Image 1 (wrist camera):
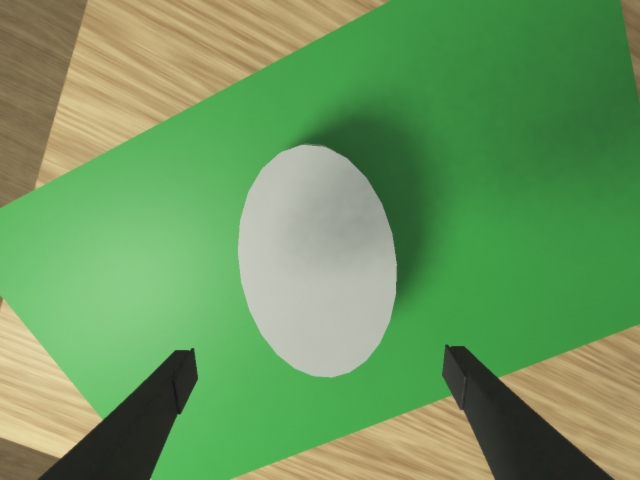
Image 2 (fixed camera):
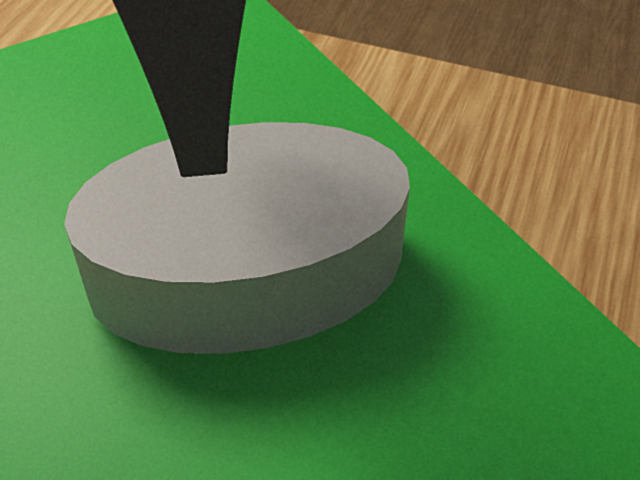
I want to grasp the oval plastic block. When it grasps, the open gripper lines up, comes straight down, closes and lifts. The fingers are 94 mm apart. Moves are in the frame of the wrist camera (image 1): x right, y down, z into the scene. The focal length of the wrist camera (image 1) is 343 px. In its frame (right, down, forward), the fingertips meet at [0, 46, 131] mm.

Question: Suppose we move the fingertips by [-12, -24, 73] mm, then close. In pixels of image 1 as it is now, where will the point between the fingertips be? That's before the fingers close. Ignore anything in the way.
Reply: [299, 277]

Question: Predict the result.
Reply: A finger hits the oval plastic block on the way in.
